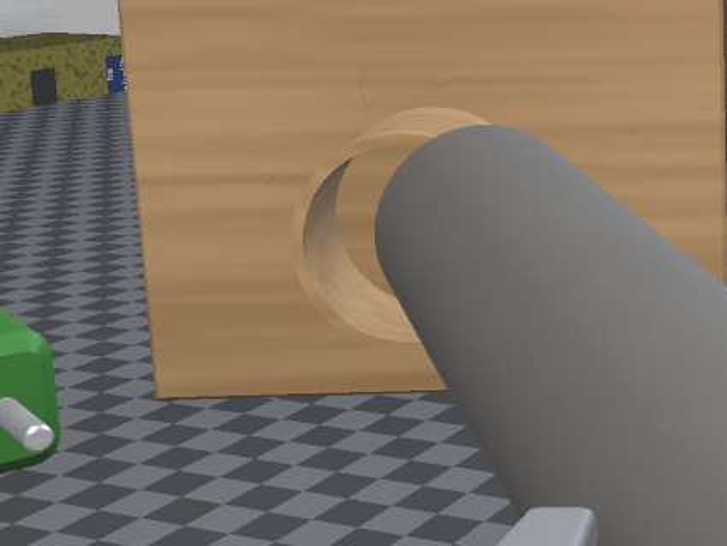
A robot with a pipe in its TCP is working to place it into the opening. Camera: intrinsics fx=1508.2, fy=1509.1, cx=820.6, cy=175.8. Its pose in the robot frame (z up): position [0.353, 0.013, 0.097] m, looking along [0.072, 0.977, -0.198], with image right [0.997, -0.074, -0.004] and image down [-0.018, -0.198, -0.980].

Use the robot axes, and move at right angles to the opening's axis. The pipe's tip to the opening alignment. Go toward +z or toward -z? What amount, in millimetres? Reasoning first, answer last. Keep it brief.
Move to the right ≈ -14.5 mm, along [1.00, 0.00, 0.00]
Move toward the bottom of the picture ≈ 5.9 mm, along [0.00, 0.00, -1.00]
z: -14.5 × 0.0 + 5.9 × -1.0 = -5.9 mm
Answer: -z, 5.9 mm
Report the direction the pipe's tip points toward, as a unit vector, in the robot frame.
[-0.34, 0.94, 0.04]
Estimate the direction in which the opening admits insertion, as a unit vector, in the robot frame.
[0.00, 1.00, 0.00]
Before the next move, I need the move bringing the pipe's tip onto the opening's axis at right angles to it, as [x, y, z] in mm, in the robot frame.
[-14.6, 0.0, -5.9]
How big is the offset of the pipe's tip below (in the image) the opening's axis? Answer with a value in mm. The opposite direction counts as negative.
-5.9
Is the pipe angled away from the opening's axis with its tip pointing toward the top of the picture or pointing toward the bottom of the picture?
up
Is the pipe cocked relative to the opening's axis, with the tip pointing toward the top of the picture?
yes
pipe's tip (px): [483, 228]
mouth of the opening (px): [407, 244]
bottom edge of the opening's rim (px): [412, 342]
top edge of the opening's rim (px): [401, 144]
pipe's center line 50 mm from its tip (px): [567, 326]
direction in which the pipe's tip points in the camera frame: [-0.41, -0.22, 0.89]
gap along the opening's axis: 14.3 mm
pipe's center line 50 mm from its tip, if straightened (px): [423, 323]
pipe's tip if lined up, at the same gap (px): [389, 267]
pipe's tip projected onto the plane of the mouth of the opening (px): [495, 207]
